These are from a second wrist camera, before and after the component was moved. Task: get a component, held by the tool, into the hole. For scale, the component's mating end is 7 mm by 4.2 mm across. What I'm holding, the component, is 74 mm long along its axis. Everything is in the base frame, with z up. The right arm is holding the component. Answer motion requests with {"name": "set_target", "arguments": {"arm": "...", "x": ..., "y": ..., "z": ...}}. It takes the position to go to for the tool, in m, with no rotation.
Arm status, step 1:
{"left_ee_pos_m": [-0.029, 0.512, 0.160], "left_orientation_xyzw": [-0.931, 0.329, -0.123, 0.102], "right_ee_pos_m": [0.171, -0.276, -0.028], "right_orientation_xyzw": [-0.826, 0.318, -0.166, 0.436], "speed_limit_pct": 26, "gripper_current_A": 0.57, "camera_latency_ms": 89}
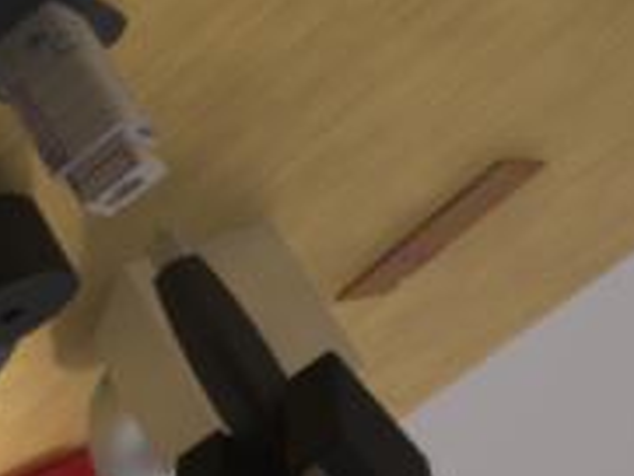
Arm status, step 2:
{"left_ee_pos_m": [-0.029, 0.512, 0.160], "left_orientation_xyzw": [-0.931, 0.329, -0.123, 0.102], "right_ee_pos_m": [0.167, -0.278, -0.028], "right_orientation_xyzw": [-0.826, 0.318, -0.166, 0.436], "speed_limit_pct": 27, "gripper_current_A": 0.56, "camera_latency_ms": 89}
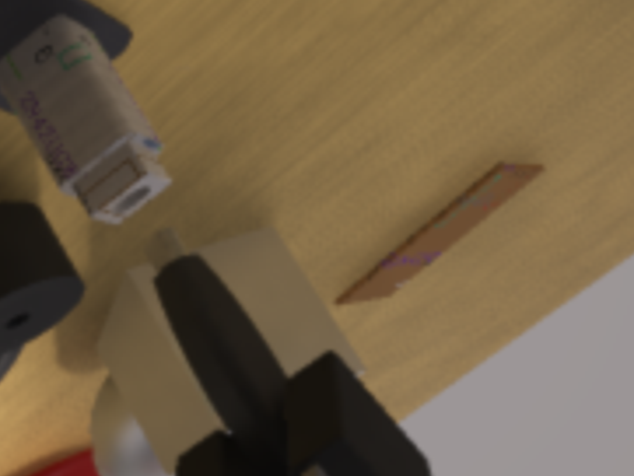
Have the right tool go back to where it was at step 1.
{"name": "set_target", "arguments": {"arm": "right", "x": 0.171, "y": -0.276, "z": -0.028}}
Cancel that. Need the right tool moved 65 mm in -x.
{"name": "set_target", "arguments": {"arm": "right", "x": 0.102, "y": -0.278, "z": -0.028}}
